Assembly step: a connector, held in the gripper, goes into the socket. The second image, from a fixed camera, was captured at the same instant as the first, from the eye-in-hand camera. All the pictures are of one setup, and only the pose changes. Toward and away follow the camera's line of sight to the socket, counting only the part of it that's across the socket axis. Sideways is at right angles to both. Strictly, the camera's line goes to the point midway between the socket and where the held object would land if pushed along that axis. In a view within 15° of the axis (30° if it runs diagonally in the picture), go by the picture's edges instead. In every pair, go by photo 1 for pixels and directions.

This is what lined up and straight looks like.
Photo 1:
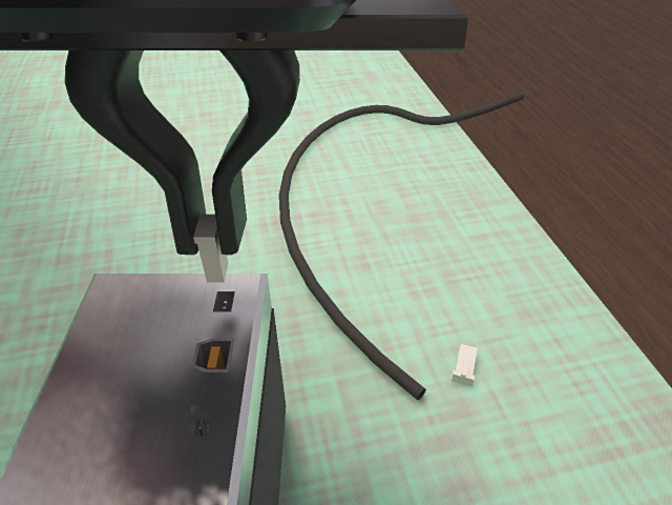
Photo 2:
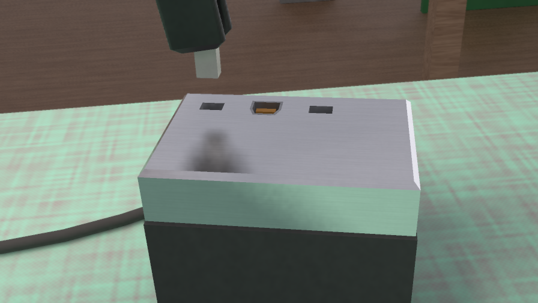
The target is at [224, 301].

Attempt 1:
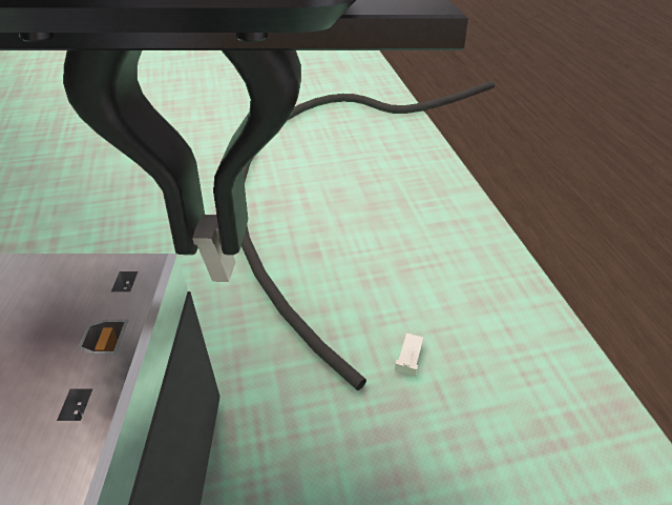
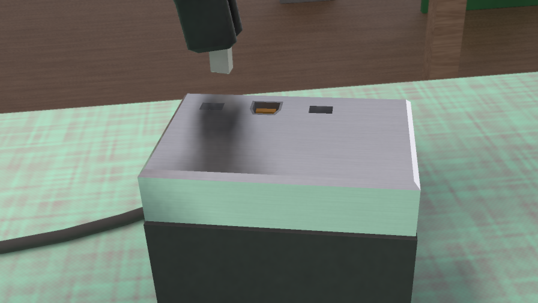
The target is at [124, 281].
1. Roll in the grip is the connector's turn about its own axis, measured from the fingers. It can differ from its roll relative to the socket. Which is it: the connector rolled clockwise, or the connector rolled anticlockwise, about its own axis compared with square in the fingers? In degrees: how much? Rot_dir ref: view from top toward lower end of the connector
7° clockwise
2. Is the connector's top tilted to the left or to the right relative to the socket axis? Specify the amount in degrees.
7° left
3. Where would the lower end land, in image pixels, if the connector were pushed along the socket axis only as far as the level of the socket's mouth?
[225, 276]
